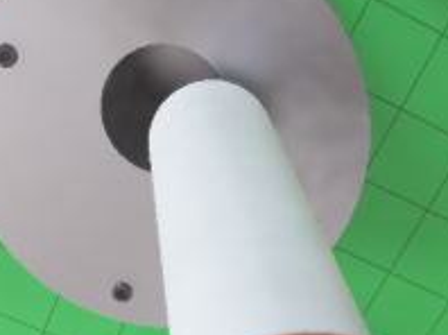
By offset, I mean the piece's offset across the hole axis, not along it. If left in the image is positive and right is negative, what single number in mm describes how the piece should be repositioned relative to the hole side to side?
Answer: +10.7 mm
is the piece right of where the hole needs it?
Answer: yes
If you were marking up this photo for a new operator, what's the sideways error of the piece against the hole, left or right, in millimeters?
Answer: Right, 10.7 mm
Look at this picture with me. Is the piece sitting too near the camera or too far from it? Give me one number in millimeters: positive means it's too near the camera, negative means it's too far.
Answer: -1.8 mm
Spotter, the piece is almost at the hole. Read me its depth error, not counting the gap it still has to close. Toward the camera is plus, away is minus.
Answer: -1.8 mm
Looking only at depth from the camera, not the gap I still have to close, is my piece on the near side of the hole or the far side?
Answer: It's on the far side.
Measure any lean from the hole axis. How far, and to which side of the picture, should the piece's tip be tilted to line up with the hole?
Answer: 8.2° to the right
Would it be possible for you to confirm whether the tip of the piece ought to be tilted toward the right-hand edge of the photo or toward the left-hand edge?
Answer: It ought to be tilted toward the right-hand edge.
